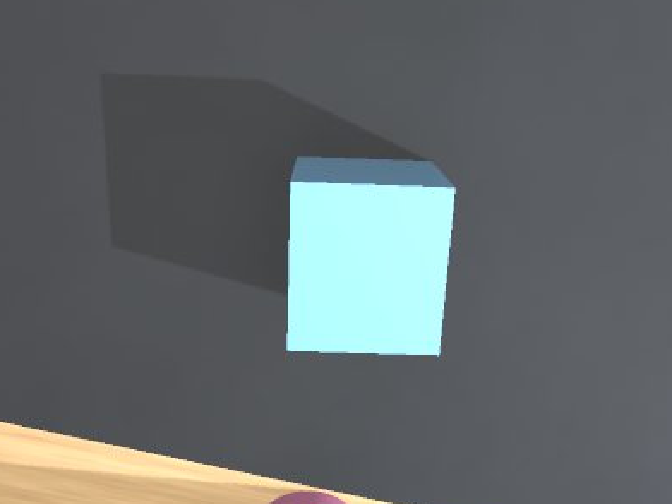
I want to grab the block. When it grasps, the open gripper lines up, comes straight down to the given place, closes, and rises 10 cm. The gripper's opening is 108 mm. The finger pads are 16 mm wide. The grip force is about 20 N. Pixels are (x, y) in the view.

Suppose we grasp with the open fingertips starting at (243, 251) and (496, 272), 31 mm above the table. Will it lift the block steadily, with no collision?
Yes.
